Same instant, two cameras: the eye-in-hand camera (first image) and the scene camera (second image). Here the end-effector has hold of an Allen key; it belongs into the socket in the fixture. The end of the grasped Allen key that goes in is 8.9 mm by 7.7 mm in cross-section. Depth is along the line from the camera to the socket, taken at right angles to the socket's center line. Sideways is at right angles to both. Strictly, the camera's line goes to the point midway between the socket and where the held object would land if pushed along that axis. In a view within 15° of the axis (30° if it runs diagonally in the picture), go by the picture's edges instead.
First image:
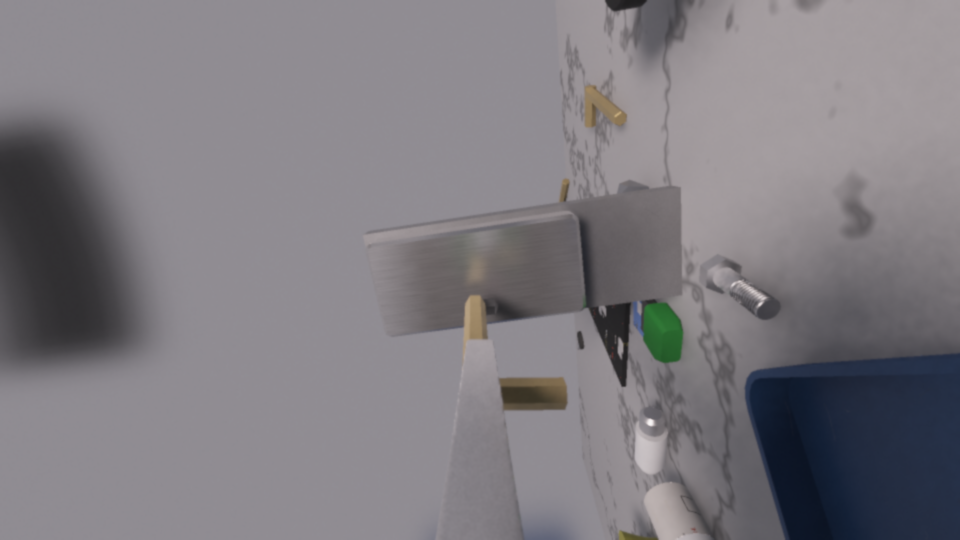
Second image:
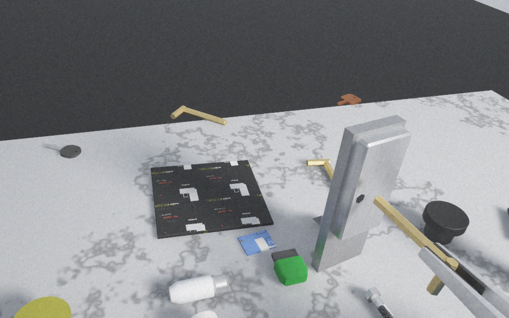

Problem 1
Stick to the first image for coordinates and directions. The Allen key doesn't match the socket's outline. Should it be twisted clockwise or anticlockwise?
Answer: anticlockwise
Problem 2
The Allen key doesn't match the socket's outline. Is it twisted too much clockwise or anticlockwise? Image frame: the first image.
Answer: clockwise
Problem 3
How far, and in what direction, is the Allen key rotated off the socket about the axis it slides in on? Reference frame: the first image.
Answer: 9 degrees clockwise
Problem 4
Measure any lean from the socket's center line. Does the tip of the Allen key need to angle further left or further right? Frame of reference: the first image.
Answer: Further right
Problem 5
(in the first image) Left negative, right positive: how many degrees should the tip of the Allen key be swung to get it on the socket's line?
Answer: 2°
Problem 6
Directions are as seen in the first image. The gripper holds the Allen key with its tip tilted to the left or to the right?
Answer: The tip is tilted to the left.
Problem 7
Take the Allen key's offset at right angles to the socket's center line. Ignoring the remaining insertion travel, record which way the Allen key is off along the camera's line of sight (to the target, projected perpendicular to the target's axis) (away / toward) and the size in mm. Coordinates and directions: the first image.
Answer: Toward, 6 mm
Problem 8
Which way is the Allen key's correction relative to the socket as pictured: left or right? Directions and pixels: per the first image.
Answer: Right
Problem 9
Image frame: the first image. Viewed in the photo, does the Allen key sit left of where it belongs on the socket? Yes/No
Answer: Yes
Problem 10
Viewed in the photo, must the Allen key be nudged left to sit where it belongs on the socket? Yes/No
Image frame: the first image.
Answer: No
